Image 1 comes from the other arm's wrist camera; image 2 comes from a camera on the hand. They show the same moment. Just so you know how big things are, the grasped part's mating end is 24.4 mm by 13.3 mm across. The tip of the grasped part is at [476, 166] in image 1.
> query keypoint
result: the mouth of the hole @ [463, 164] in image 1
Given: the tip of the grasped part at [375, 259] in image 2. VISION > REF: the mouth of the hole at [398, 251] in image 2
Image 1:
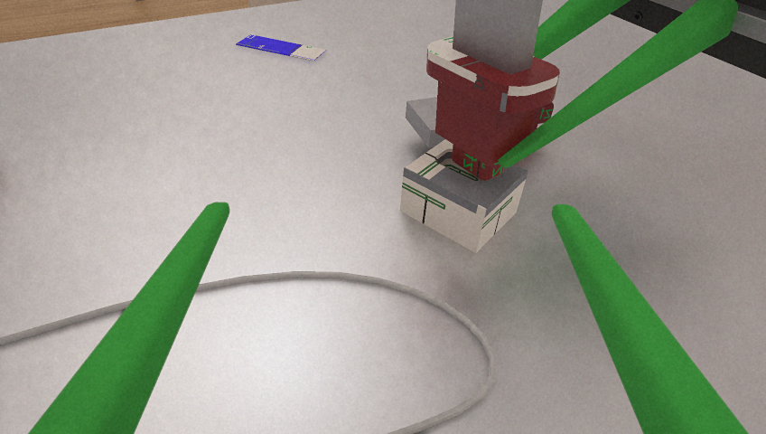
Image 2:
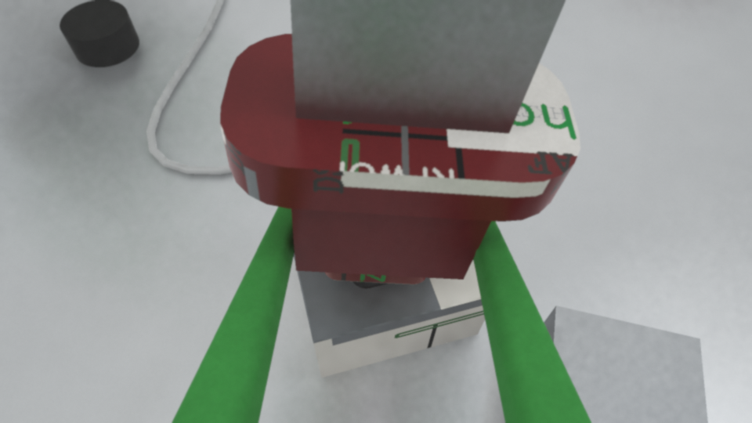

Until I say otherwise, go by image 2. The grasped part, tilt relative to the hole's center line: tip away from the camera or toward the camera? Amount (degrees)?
1.7° toward
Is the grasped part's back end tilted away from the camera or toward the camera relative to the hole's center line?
away
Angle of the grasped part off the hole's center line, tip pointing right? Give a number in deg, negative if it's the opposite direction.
-4.1
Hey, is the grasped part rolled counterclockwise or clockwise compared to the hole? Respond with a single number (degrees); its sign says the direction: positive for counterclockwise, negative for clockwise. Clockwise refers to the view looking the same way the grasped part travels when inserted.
-16.7
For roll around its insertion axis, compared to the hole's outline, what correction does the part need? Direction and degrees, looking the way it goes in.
Counterclockwise 16.7°
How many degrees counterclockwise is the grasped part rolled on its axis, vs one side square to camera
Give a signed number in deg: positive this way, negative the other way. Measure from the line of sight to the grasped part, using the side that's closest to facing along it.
7.9
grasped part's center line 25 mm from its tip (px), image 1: [482, 118]
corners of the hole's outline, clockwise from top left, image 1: [434, 160], [449, 148], [493, 168], [478, 181]
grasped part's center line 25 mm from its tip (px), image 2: [386, 198]
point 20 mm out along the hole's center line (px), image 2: [403, 206]
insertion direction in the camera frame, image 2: [-0.02, 0.55, 0.83]
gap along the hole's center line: 1.1 mm
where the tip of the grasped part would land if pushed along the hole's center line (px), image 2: [375, 261]
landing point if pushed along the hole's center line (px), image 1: [476, 168]
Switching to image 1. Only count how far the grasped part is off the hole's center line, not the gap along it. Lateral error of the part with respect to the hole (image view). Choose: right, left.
Right
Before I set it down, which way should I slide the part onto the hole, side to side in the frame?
Left
